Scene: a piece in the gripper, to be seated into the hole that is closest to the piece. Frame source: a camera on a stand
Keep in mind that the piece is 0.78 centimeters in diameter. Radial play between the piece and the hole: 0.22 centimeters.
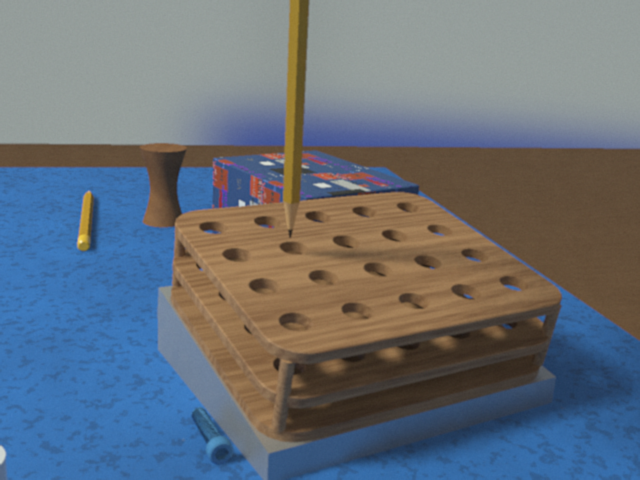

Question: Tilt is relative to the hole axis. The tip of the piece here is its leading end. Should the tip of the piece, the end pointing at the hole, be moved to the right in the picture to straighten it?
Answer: No
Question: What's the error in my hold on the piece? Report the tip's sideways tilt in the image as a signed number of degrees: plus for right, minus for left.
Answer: 4.6°
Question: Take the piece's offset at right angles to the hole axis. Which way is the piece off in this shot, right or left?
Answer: It's off to the left.
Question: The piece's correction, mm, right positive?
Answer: 2.1 mm
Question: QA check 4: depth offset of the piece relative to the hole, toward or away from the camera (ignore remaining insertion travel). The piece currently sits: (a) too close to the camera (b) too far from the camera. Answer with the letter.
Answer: a
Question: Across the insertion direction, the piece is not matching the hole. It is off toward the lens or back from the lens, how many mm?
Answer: Toward the lens, 6.0 mm.
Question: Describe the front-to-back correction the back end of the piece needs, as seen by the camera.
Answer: Leaning away from the camera
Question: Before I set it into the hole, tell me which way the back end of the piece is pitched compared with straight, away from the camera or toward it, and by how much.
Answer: Toward the camera by 3.9°
